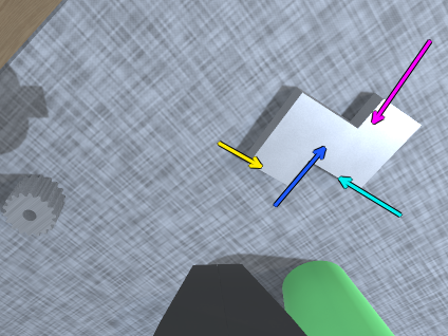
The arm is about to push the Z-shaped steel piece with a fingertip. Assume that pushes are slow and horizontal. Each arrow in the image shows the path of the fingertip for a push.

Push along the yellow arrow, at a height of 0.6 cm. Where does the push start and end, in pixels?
From [219, 143] to [260, 166]

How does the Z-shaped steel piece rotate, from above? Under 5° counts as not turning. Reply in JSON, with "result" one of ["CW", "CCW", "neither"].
{"result": "CCW"}
